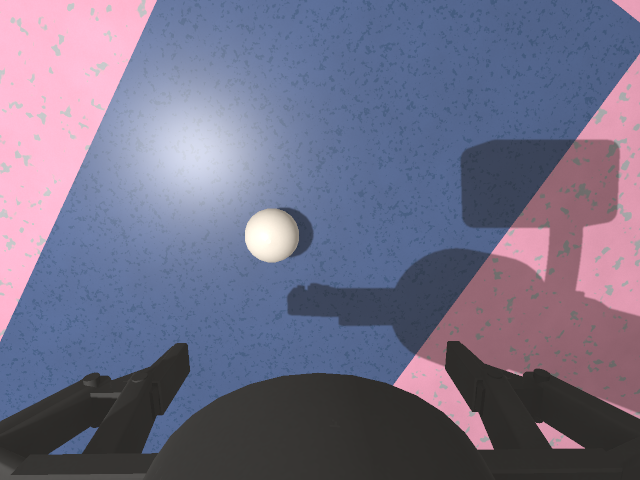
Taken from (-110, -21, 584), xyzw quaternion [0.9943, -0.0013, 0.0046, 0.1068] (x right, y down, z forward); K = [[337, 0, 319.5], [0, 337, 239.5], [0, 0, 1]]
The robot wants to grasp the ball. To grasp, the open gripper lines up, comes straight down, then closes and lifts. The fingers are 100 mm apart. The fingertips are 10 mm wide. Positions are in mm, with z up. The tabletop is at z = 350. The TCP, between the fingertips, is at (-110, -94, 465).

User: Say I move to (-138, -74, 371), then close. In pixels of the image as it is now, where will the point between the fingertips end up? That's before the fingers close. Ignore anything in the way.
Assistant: (274, 249)

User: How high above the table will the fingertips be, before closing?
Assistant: 21 mm

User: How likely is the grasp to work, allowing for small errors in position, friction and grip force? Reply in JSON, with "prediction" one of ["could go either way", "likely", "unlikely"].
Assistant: {"prediction": "likely"}
